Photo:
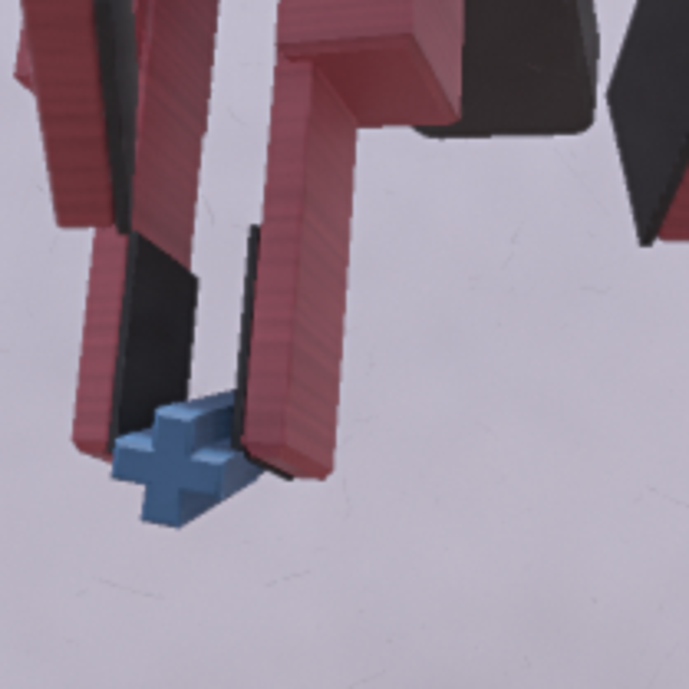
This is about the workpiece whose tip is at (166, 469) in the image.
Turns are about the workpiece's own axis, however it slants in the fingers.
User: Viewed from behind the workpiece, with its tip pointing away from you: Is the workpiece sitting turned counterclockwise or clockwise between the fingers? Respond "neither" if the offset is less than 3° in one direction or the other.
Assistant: counterclockwise
